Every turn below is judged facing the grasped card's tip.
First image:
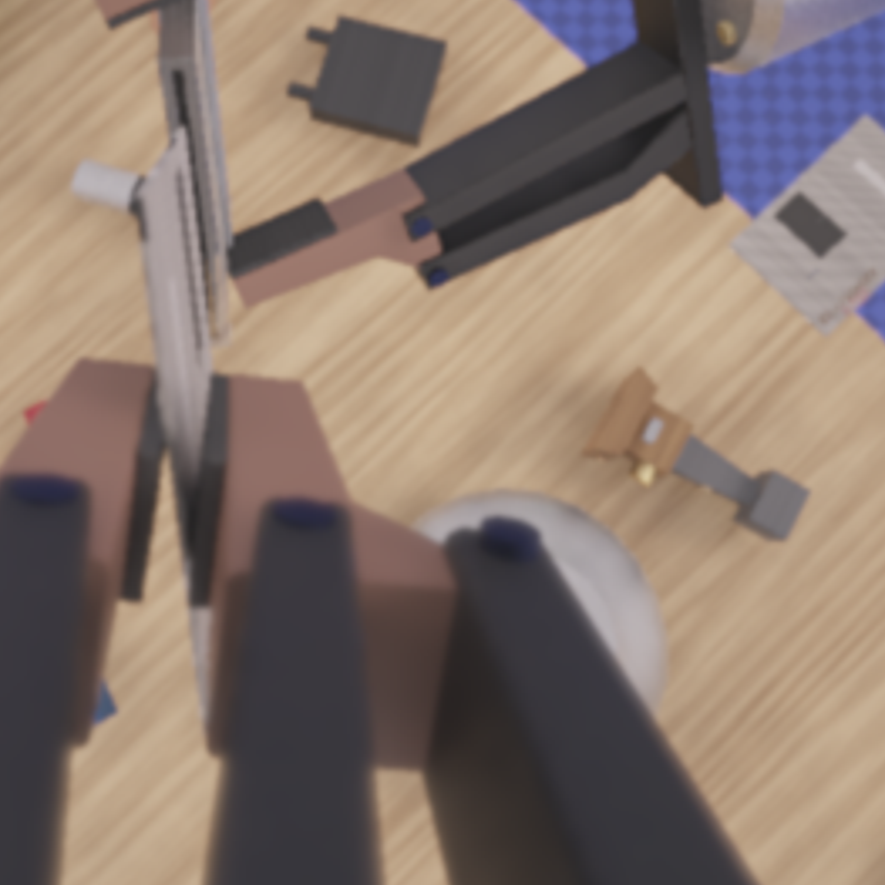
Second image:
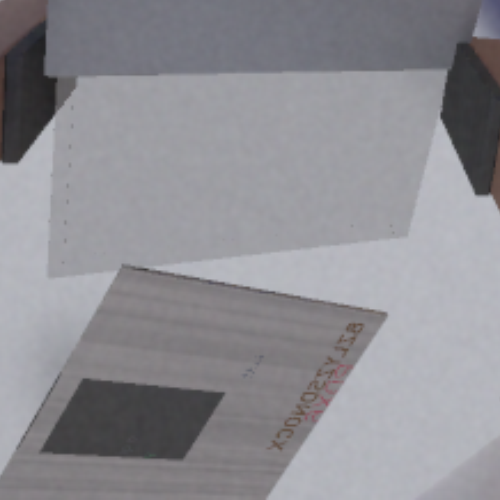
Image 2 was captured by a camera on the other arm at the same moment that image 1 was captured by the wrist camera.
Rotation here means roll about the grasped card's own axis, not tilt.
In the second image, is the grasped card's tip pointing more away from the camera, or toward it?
toward

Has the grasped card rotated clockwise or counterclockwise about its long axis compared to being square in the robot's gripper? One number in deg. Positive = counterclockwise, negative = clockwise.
-13

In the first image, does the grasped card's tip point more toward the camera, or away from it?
away
